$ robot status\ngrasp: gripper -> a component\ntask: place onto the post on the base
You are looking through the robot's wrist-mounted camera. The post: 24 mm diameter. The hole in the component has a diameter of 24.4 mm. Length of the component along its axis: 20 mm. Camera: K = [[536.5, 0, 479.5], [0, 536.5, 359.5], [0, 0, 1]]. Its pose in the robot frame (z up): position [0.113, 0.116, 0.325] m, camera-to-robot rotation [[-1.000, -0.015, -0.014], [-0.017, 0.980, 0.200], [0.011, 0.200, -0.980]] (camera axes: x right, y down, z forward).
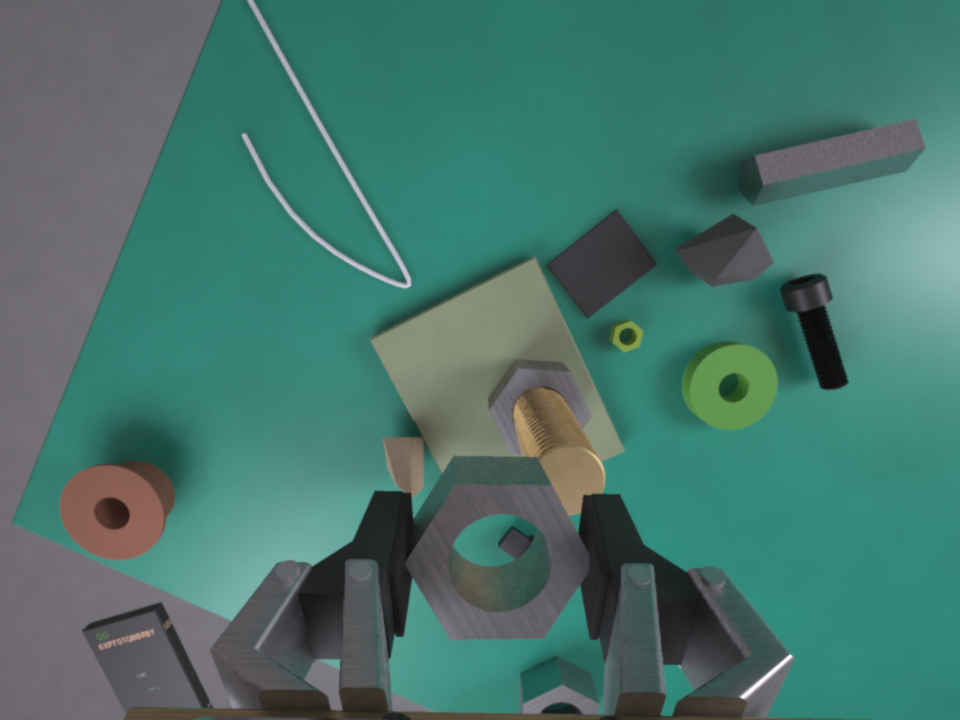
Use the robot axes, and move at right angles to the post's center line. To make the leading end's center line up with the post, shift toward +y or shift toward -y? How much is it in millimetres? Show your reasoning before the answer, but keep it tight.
Move to the right ≈ 23.8 mm, along [-0.97, -0.25, 0.00]
Move away from the viewer ≈ 1.8 mm, along [-0.25, 0.97, 0.00]
y: 23.8 × -0.25 + 1.8 × 0.97 = -4.2 mm
Answer: 4.2 mm -y
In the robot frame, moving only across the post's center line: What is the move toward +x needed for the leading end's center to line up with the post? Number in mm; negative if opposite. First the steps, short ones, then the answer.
Move to the right ≈ 23.8 mm, along [-0.97, -0.25, 0.00]
Move away from the viewer ≈ 1.8 mm, along [-0.25, 0.97, 0.00]
x: 23.8 × -0.97 + 1.8 × -0.25 = -23.5 mm
Answer: -23.5
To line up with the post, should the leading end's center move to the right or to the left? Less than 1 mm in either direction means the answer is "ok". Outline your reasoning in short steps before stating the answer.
Leading end at (492, 524), post at (568, 481)
Gap along the axis ≈ 19.1 mm
Pushed straight on, it lands at (490, 493)
Its miss has a component of 78.2 px to the left
Scale that way ≈ 3.29 px/mm
Offset = 78.2 / 3.29 = 23.8 mm
Answer: right
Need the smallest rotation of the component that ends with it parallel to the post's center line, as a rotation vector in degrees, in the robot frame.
[-3, 3, 0]
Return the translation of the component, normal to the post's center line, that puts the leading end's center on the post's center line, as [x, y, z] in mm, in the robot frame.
[-23.5, -4.1, 0.0]
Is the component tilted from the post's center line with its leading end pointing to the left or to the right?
left
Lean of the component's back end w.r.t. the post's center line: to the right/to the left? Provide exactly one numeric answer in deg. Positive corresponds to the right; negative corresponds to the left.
4
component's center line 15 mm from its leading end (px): (498, 552)
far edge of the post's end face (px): (574, 513)
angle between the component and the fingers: 21°
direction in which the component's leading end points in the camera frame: [-0.07, -0.15, 0.99]
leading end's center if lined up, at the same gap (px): (580, 511)
